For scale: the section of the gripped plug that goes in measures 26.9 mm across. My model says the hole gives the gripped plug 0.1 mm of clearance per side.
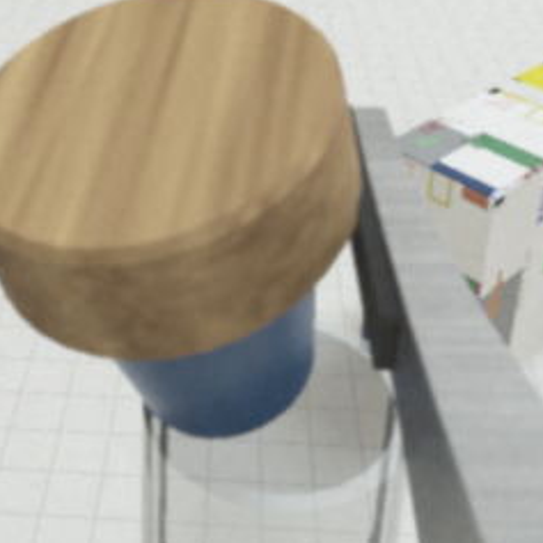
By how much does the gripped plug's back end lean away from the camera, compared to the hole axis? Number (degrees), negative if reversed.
-15

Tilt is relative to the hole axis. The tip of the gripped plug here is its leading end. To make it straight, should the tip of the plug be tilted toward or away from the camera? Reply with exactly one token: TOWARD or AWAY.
TOWARD

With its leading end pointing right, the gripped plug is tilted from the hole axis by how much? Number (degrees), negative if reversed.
13

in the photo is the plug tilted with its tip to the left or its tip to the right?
right

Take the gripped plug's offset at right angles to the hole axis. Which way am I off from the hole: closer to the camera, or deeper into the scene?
Deeper into the scene.

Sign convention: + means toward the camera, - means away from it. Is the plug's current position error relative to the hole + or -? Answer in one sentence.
The error is -.
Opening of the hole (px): (277, 398)
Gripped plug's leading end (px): (225, 354)
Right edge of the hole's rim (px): (395, 408)
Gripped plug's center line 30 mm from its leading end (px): (164, 168)
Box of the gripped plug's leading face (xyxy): [137, 281, 315, 438]
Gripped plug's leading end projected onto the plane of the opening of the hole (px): (223, 389)
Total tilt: 19°
